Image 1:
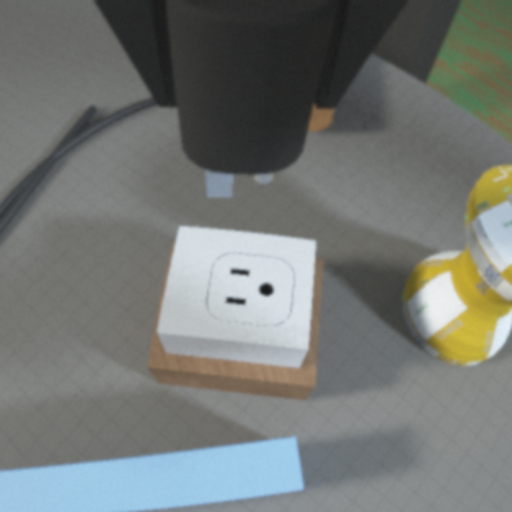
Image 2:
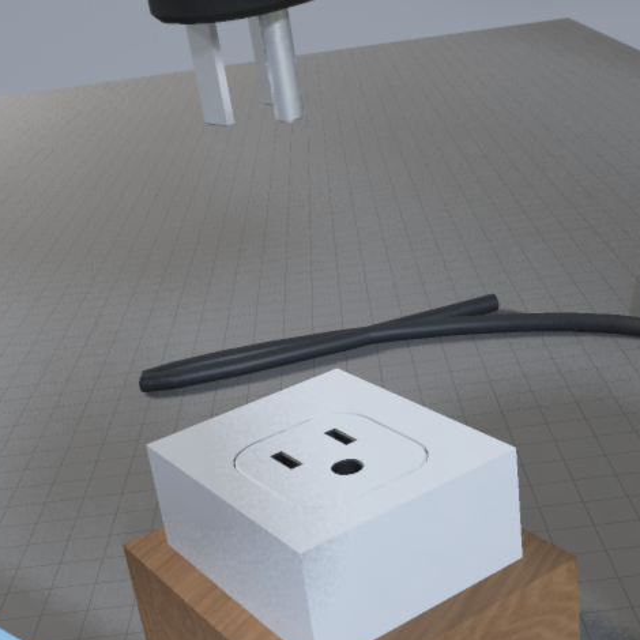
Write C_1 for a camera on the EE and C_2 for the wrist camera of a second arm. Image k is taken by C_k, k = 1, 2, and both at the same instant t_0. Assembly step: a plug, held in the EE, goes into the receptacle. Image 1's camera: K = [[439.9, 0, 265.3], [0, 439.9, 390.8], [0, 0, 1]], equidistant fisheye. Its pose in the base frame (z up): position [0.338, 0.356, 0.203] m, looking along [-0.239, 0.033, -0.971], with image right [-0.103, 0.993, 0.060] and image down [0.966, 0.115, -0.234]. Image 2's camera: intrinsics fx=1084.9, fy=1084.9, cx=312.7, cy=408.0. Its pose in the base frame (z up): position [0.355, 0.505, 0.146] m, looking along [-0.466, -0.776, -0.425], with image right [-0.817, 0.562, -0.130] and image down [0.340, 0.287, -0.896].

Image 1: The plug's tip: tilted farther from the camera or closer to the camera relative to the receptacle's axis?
farther
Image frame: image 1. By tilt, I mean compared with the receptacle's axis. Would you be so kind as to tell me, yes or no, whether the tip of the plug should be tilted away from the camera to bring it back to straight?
No
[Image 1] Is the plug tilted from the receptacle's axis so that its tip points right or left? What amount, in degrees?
1 deg left
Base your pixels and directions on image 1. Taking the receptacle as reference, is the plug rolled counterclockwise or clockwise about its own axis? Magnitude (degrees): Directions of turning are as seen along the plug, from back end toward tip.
7 deg counterclockwise
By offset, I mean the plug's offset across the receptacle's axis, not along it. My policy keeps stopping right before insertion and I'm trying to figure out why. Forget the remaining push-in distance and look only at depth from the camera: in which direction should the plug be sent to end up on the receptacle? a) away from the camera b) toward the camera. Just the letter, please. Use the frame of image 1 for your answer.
b
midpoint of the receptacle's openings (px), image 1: (251, 287)
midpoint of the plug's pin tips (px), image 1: (240, 177)
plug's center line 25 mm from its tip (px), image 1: (244, 108)
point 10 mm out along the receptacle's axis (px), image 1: (252, 275)
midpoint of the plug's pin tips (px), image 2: (268, 117)
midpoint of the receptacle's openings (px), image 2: (329, 456)
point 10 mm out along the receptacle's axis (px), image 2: (322, 409)
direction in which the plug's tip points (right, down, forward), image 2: [0.15, 0.87, 0.46]
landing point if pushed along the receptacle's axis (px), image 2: (316, 448)
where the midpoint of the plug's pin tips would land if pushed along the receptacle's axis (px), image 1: (239, 285)
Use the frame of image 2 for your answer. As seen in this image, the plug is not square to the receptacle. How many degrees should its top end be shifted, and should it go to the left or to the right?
2 degrees, to the right
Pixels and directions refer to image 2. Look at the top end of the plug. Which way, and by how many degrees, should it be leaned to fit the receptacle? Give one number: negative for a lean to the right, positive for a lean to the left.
-2°
